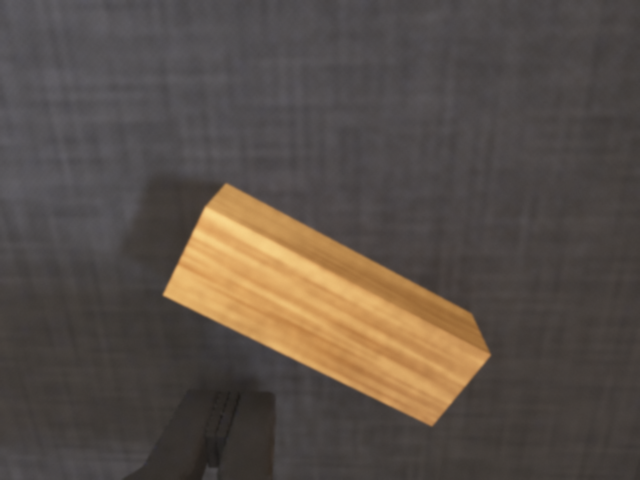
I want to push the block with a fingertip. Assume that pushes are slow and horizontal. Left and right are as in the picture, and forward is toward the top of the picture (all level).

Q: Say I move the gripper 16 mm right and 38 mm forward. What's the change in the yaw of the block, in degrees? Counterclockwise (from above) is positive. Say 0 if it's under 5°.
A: -18

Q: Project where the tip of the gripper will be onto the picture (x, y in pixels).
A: (290, 276)
